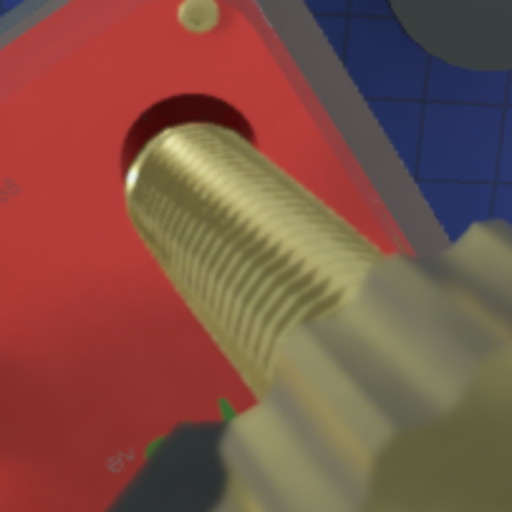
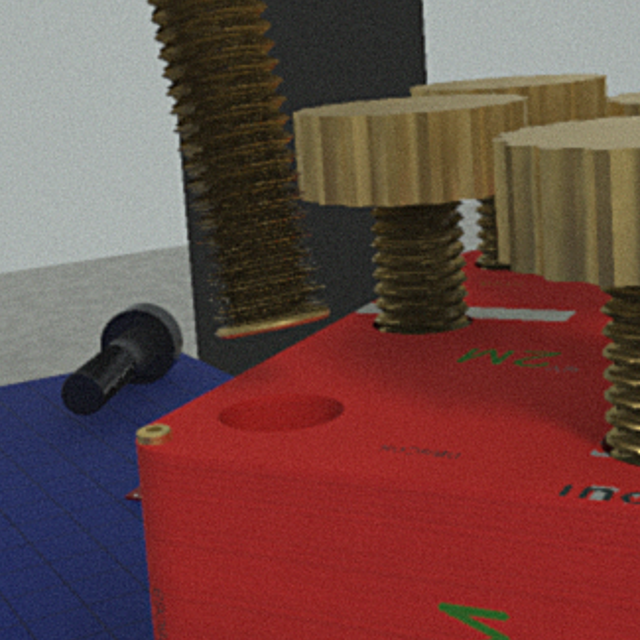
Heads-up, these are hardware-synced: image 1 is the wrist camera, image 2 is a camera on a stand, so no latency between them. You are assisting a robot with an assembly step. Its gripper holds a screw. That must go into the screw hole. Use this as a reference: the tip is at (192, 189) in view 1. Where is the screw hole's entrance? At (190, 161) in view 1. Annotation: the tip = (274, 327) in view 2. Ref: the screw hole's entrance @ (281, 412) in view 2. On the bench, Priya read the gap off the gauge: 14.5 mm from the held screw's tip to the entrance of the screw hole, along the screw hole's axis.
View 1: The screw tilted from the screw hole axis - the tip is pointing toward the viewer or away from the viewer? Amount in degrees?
0.7 degrees away
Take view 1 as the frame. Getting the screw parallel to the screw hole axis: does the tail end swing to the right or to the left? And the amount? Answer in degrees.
13.1 degrees left
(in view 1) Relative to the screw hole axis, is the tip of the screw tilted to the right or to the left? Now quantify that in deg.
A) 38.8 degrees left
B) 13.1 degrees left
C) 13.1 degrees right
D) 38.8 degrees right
B
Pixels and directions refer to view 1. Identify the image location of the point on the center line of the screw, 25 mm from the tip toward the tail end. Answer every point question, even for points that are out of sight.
(242, 241)
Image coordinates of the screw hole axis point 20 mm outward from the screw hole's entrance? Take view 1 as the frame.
(193, 201)
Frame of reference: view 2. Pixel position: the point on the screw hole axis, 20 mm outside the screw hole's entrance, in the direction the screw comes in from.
(272, 295)
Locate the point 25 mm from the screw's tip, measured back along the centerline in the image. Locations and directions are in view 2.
(243, 180)
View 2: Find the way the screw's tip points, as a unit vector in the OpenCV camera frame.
[0.20, 0.98, -0.05]
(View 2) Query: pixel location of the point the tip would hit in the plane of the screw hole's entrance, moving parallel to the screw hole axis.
(280, 412)
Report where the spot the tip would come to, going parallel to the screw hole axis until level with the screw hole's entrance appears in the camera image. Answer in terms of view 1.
(190, 160)
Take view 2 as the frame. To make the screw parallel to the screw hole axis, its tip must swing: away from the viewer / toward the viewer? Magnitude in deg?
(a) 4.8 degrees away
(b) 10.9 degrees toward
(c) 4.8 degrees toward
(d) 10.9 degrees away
d
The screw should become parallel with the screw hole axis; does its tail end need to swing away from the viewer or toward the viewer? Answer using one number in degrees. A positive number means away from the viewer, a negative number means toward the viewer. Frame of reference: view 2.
-10.9
